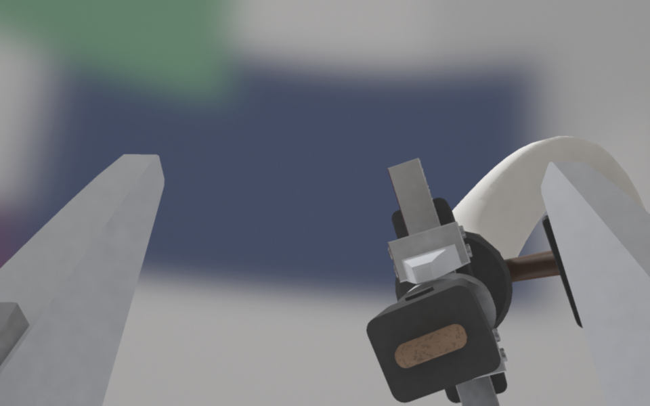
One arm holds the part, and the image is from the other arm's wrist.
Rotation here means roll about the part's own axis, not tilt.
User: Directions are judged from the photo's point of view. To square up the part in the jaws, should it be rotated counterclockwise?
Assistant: No
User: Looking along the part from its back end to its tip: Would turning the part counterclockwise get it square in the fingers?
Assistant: Yes
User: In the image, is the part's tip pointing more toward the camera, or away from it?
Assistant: Toward
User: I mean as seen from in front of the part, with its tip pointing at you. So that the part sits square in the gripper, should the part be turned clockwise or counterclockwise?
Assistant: Clockwise
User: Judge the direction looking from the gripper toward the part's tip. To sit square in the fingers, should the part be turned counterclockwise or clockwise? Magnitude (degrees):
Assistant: 6° counterclockwise
